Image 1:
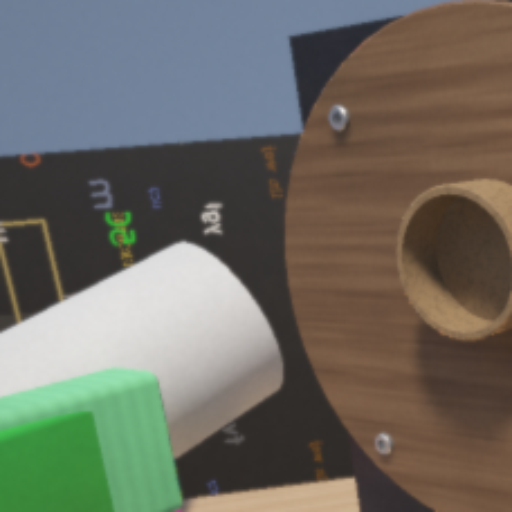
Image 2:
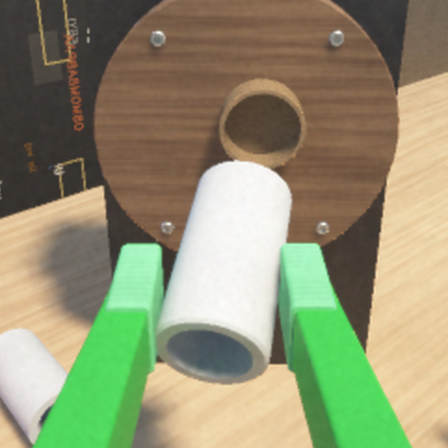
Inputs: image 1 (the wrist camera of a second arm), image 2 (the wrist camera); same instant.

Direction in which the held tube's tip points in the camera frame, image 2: [0.18, -0.68, 0.71]

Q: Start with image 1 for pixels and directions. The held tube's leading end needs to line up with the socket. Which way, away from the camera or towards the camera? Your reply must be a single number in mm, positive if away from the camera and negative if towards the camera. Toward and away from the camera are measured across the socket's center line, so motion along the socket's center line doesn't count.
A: -7
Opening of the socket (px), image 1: (455, 264)
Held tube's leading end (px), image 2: (244, 196)
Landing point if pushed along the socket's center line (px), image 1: (427, 269)
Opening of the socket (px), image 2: (262, 131)
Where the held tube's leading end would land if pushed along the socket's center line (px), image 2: (241, 133)

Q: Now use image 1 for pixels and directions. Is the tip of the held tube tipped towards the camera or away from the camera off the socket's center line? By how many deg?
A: Towards, 13 deg

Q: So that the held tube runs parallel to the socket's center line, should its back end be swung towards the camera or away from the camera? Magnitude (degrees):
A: Towards, 13 deg
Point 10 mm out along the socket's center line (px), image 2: (263, 142)
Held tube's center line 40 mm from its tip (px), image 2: (216, 325)

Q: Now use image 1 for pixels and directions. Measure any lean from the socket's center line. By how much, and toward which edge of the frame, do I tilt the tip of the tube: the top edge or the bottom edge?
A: 15° toward the bottom edge

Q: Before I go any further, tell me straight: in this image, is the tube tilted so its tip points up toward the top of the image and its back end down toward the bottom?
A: Yes
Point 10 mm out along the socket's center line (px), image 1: (420, 273)
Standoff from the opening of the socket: 46 mm
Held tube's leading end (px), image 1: (224, 320)

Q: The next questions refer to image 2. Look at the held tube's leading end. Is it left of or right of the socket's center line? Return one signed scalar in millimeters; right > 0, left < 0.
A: -7

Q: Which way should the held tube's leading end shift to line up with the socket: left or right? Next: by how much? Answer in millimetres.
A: Right, 7 mm
